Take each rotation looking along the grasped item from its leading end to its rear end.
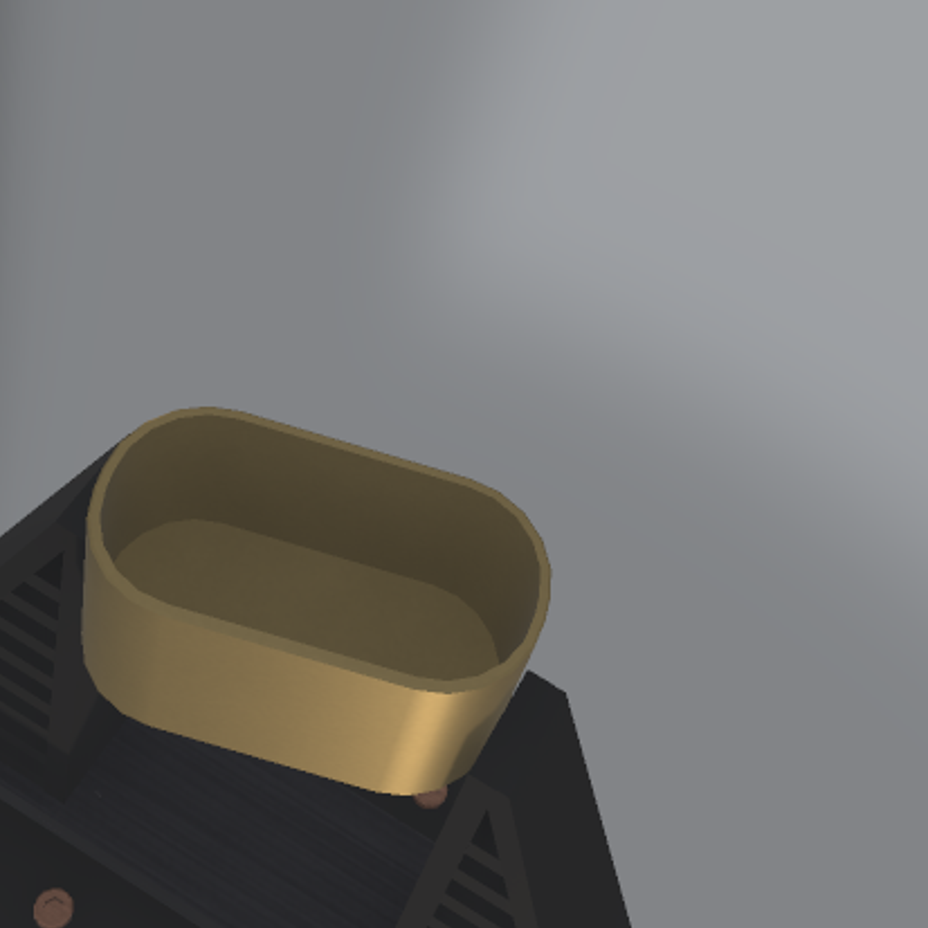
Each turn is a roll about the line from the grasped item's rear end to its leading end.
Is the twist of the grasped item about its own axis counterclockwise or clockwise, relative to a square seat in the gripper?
Counterclockwise

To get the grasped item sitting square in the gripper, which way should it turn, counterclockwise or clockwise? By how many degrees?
Clockwise, 16°
